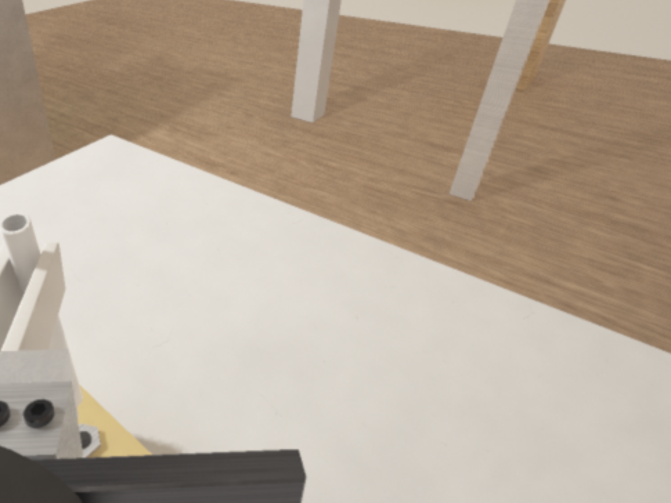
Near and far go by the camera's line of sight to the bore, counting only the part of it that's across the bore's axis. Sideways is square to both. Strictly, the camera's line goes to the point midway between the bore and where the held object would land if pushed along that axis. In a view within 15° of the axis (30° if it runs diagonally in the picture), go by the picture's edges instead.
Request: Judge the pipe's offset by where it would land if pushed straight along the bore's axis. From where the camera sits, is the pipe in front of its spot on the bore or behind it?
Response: behind
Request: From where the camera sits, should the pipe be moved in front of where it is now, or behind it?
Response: in front
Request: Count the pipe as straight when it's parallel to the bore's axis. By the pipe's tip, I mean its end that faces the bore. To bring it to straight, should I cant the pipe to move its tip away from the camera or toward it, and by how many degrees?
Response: Tip toward the camera, 9°
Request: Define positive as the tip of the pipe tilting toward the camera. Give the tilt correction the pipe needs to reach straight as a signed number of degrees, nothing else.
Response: 9
